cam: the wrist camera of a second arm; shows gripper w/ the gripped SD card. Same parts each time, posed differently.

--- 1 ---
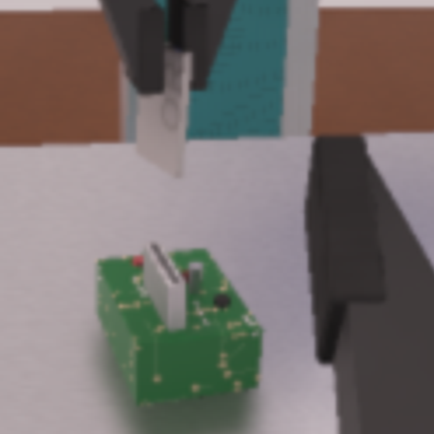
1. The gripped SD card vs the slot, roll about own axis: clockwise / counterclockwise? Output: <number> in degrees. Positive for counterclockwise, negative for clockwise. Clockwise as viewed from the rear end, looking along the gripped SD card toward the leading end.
11
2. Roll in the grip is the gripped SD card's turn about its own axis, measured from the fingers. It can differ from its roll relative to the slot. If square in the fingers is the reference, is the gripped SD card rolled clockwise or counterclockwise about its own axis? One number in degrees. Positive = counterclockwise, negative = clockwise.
11
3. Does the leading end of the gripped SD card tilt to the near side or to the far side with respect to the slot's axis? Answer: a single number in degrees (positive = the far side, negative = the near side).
-5
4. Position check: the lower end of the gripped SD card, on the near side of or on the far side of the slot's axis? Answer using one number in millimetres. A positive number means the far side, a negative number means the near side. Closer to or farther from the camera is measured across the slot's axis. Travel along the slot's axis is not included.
-1.2
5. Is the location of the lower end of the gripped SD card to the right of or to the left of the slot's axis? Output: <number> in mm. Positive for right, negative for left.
-2.2
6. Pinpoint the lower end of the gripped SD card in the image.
(158, 165)

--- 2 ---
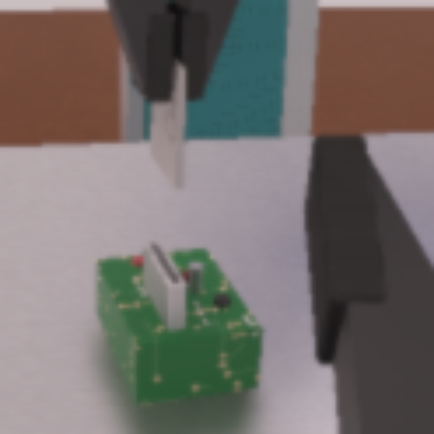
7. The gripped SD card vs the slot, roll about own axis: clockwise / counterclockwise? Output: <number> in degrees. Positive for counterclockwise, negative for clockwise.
0
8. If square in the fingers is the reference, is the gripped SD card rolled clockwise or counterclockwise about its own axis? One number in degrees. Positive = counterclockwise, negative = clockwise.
0
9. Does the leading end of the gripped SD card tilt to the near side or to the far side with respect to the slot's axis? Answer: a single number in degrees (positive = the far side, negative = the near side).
0
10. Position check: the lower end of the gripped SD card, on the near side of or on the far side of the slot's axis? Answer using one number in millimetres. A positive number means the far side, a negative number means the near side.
0.0
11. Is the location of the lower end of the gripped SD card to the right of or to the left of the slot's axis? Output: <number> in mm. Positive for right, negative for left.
0.0
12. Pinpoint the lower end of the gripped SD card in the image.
(166, 172)
